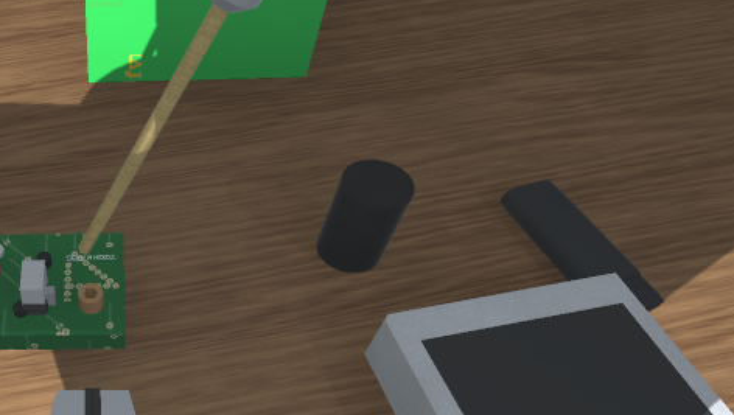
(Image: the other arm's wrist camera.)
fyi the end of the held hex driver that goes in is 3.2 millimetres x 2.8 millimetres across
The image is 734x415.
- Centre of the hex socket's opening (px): [90, 293]
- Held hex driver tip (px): [83, 250]
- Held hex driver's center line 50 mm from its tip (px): [175, 88]
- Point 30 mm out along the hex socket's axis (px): [85, 210]
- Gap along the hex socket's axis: 9.5 mm
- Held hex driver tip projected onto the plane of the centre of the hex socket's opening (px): [85, 273]
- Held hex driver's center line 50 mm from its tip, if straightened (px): [72, 75]
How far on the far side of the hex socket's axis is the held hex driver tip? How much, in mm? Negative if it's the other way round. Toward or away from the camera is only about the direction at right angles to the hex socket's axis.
6.5
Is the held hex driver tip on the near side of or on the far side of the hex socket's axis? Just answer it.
Far side
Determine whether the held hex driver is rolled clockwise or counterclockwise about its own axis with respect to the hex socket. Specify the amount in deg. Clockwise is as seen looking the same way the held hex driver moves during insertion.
Can't tell exactly from this view: probably between 29 degrees clockwise and 8 degrees counterclockwise. A closer look or another angle would help.
